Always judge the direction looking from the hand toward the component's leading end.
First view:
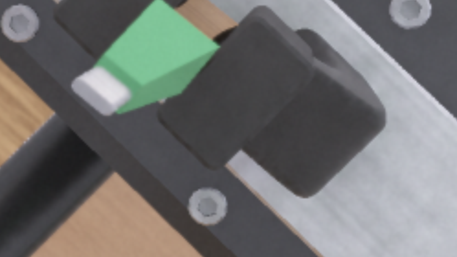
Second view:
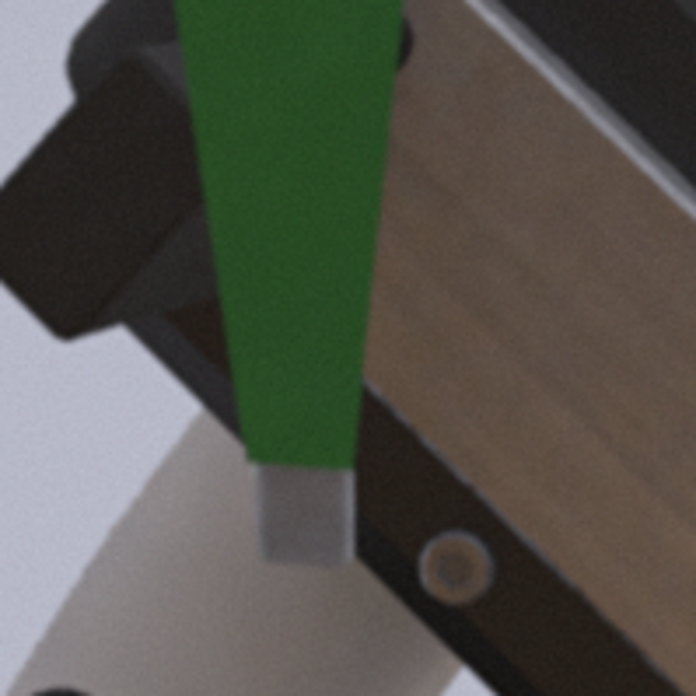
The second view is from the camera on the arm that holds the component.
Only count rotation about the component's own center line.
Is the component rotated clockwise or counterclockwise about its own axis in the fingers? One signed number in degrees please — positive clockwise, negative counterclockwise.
+5
